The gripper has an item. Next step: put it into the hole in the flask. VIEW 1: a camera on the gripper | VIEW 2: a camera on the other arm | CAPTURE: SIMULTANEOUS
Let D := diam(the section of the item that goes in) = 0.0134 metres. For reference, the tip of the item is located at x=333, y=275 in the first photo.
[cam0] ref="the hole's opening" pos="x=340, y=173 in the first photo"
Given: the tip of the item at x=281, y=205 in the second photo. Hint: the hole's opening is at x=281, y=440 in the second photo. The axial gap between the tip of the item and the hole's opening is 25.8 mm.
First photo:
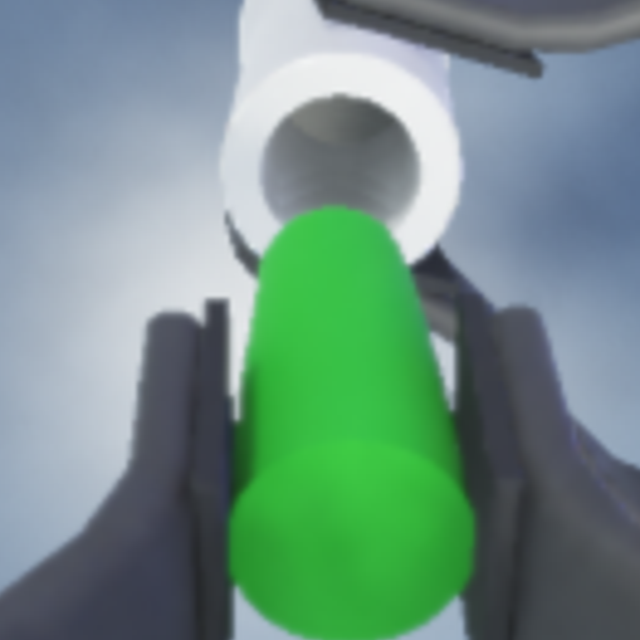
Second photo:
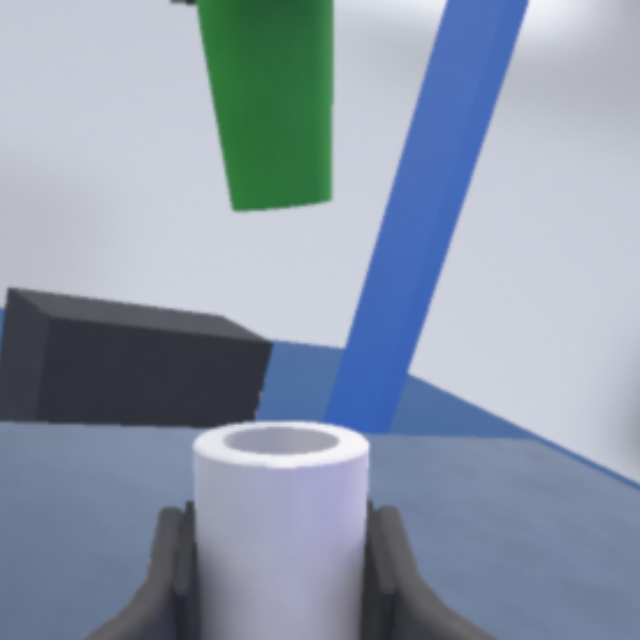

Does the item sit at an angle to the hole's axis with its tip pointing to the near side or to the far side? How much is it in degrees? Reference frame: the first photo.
Near side, 7°

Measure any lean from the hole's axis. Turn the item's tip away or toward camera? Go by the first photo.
away

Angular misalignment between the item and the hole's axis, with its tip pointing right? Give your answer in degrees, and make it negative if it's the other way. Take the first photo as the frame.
-3

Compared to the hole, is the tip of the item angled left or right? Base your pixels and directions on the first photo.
Left.

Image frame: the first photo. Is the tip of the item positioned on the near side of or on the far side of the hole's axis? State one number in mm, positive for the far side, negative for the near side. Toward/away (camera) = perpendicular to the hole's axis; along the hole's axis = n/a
0
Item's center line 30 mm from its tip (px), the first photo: x=348, y=505
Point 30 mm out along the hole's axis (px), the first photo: x=336, y=296
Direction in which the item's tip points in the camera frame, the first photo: [-0.01, -0.52, 0.86]
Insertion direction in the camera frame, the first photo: [0.04, -0.41, 0.91]
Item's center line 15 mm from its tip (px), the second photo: x=268, y=44
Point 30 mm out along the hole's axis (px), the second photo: x=283, y=161
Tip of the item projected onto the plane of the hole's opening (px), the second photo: x=280, y=439
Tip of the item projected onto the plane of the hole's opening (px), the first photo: x=337, y=173

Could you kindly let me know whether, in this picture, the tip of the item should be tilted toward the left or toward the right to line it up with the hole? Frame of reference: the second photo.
The tip should be tilted toward the left.

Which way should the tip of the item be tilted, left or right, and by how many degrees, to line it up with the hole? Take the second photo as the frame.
Left, 5 degrees
